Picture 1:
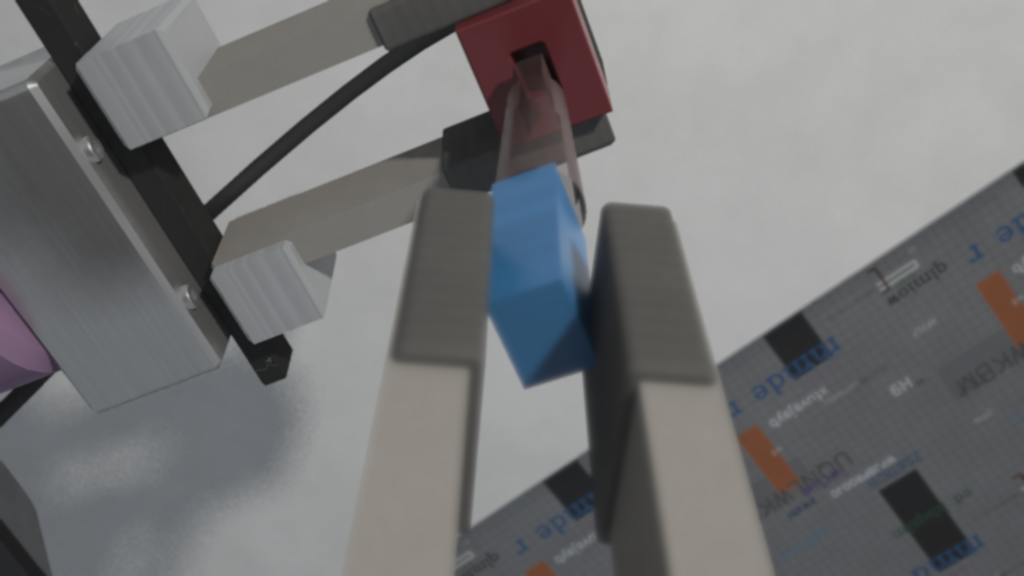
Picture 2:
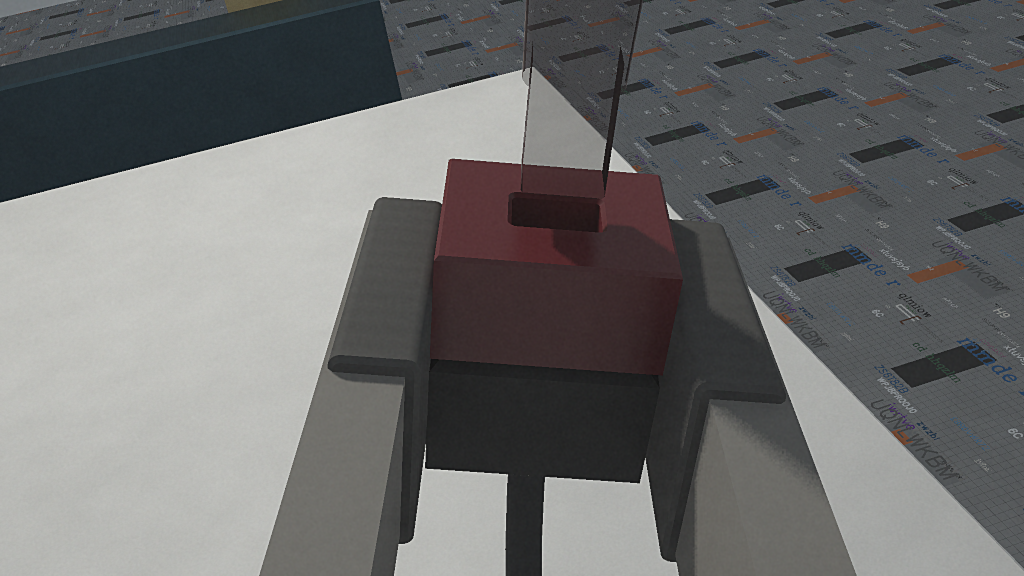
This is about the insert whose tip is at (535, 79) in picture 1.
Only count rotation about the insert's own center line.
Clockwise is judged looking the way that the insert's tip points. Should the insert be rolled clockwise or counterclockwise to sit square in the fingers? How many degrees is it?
clockwise, 26°

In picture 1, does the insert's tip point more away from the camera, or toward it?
away

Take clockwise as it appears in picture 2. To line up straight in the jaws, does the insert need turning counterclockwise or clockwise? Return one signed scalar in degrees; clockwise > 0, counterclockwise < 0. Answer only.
26

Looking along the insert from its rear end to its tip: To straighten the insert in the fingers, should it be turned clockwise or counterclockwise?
clockwise

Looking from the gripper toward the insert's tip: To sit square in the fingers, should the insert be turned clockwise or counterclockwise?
clockwise
